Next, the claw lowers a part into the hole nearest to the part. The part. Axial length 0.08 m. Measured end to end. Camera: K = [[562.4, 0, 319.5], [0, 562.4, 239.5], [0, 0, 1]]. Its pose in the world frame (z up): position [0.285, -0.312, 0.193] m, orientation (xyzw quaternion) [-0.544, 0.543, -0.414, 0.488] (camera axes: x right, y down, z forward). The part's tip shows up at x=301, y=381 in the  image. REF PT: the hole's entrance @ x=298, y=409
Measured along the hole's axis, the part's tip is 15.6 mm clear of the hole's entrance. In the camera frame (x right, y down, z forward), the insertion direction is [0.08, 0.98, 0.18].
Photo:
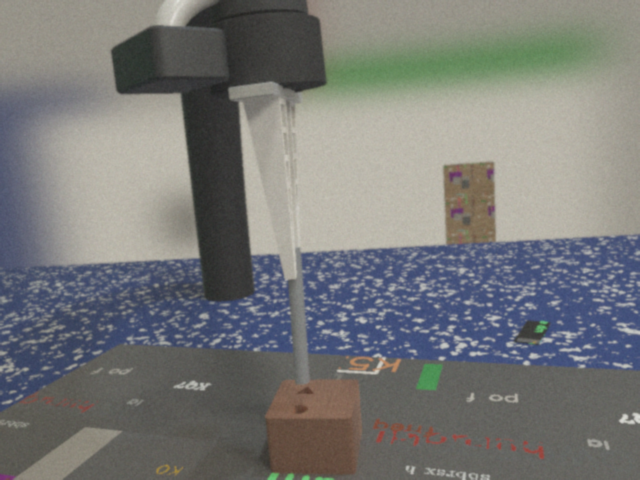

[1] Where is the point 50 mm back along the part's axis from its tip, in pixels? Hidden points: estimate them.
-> x=295, y=299
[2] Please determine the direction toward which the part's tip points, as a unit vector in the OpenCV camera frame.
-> [0.07, 0.99, 0.08]
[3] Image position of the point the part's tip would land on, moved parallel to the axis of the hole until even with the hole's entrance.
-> x=303, y=405
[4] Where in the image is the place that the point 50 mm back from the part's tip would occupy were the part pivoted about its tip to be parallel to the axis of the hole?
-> x=293, y=301
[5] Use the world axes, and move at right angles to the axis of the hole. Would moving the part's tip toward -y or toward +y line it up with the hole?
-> +y
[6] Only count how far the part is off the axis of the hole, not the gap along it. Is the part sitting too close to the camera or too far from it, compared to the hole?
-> Too far
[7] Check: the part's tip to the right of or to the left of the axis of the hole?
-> right
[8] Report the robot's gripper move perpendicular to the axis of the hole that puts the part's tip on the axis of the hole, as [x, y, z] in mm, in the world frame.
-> [-4.1, 2.4, 0.0]
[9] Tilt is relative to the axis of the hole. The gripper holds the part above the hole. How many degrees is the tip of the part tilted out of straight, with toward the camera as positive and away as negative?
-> +6°
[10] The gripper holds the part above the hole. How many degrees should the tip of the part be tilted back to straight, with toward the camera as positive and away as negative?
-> -6°
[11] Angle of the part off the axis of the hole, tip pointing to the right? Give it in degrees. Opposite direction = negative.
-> -1
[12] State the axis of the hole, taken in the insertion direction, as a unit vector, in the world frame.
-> [0.00, 0.00, -1.00]
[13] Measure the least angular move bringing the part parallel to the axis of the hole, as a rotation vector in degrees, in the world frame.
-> [0, -6, 0]
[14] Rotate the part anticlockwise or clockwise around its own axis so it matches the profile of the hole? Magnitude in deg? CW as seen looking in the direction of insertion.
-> Unclear from this view: somewhere between 25 deg clockwise and 3 deg anticlockwise. I'd look again from closer, or from another side.
